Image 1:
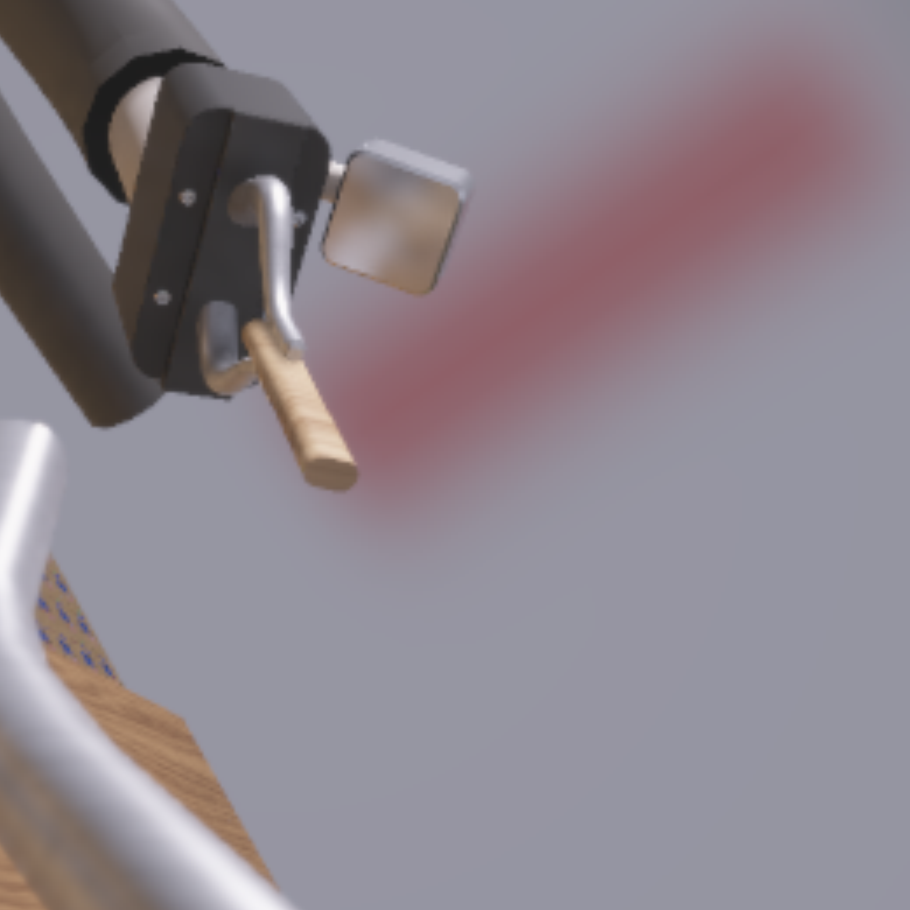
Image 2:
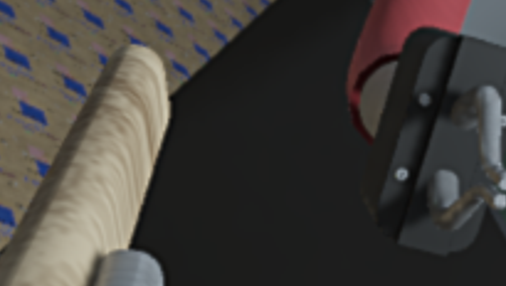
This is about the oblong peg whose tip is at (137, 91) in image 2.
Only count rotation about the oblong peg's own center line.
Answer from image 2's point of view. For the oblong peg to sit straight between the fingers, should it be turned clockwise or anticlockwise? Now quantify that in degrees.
5° clockwise
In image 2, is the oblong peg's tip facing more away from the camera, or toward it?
Away
